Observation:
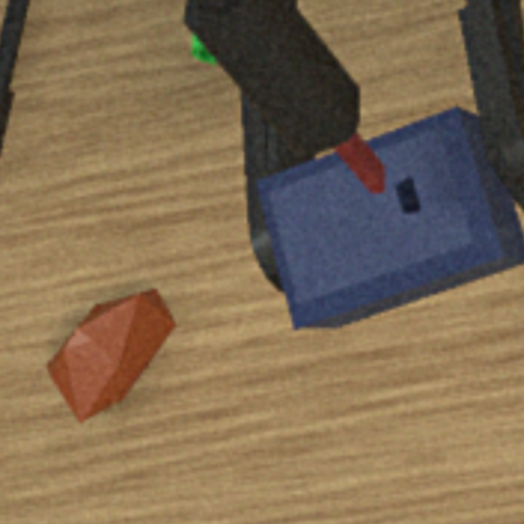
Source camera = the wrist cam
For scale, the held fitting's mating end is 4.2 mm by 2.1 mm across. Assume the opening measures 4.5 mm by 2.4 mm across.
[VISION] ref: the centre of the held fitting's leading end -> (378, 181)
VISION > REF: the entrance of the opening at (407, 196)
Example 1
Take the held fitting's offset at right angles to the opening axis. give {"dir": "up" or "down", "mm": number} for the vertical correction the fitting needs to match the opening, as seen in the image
{"dir": "down", "mm": 0.9}

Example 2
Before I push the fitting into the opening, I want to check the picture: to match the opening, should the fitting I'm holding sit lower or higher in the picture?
lower

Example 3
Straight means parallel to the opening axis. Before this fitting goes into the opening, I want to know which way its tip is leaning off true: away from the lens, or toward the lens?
Toward the lens

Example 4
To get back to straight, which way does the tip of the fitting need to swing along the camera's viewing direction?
Away from the camera

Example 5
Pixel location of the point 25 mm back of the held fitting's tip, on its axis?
(268, 47)

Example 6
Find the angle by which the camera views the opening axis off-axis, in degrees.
20.7°

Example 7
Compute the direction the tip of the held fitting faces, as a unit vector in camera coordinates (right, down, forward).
[0.47, 0.68, 0.56]

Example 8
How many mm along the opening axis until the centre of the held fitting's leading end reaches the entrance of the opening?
9.2 mm

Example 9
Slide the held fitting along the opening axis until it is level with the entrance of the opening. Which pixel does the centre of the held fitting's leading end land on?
(405, 188)

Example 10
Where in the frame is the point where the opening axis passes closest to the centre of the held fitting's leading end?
(380, 190)
